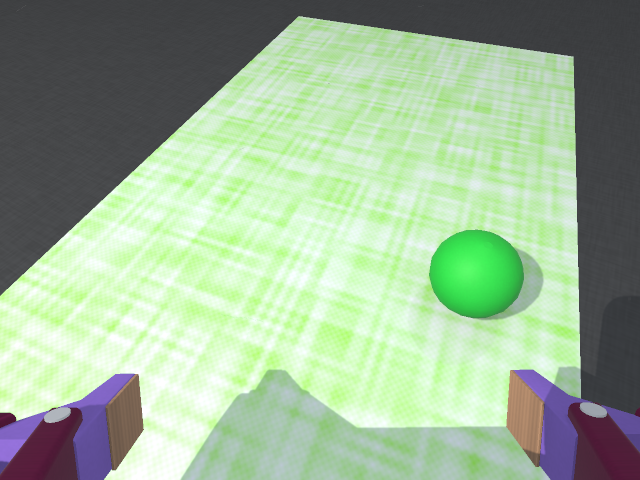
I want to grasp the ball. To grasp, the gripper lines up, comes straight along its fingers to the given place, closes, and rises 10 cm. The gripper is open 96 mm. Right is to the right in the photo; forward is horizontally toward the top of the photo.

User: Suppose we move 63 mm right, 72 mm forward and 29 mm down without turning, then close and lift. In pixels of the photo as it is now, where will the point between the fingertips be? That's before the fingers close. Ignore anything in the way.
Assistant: [469, 253]

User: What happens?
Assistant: It's held firmly, and lifts cleanly.
